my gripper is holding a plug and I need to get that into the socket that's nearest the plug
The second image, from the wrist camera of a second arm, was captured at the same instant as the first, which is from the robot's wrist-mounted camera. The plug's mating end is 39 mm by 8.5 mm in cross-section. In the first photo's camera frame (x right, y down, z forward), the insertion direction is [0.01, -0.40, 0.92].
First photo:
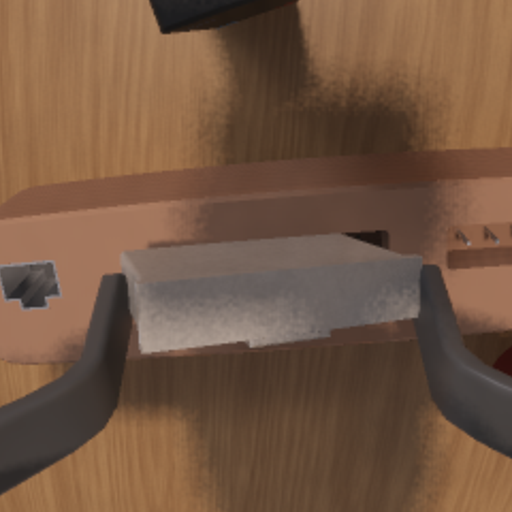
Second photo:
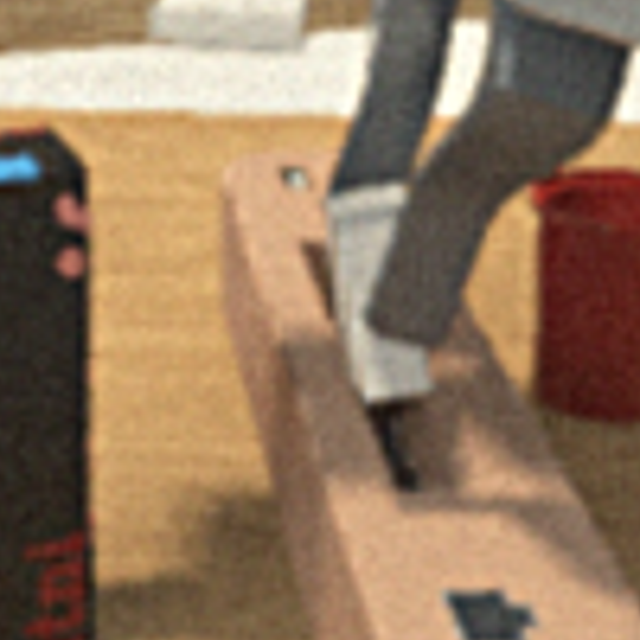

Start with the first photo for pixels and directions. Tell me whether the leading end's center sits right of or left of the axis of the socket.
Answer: Left
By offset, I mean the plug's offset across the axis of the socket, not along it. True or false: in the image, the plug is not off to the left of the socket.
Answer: False
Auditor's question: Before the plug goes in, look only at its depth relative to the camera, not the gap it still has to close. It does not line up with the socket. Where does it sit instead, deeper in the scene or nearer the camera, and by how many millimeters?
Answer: Nearer the camera, 2.3 mm
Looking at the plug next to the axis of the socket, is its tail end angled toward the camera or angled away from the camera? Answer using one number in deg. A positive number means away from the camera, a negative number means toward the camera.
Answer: -11
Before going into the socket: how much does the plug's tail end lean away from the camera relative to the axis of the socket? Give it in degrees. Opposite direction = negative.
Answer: -11
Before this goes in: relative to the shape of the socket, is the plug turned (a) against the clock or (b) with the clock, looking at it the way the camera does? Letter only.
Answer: b
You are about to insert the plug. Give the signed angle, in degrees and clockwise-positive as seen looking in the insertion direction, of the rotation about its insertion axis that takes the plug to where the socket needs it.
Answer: -5°
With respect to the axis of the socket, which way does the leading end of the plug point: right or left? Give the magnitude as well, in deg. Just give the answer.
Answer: Left, 19 degrees
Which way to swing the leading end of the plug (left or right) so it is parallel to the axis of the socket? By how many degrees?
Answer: Right, 19 degrees
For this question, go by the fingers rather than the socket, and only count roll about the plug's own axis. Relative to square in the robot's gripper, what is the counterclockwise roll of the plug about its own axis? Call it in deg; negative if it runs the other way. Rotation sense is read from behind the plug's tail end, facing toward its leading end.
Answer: 0
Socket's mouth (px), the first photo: x=283, y=260
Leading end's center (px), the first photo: x=237, y=265
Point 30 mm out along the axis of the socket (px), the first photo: x=286, y=336
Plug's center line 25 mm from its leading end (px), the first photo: x=290, y=301
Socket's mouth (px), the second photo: x=400, y=422
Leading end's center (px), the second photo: x=388, y=381
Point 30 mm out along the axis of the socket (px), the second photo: x=408, y=219
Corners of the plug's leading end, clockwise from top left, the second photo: x=349, y=373, x=408, y=364, x=433, y=390, x=365, y=401
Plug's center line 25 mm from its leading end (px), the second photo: x=356, y=195
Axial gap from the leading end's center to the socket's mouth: 0.0100 m
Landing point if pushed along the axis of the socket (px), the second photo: x=385, y=449
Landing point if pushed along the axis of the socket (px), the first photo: x=240, y=245
